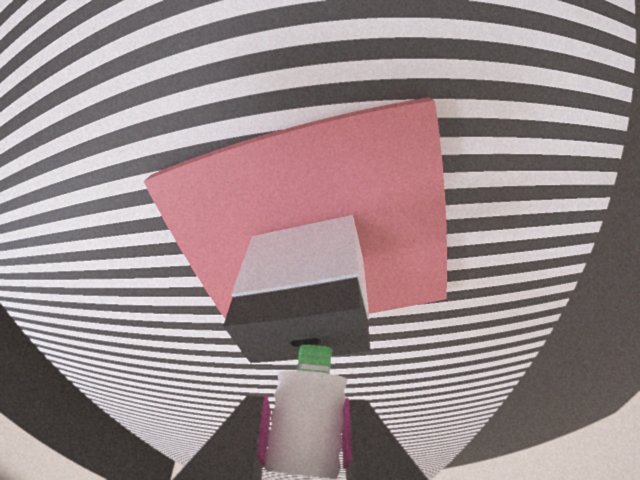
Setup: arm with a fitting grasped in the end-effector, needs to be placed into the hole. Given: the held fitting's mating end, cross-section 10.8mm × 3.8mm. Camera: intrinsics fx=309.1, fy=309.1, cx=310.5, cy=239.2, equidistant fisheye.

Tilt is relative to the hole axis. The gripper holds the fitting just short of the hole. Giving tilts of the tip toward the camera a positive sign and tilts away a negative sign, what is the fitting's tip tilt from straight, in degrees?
+10.8°

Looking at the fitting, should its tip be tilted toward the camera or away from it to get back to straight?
away

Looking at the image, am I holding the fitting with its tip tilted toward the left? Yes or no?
No

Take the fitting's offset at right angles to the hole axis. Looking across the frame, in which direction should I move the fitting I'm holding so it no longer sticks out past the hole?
To the left.

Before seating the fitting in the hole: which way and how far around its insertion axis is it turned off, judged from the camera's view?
clockwise 17.1°

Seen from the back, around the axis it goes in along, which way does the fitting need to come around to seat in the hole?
Counterclockwise

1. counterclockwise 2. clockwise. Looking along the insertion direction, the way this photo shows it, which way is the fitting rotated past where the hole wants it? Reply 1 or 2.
2
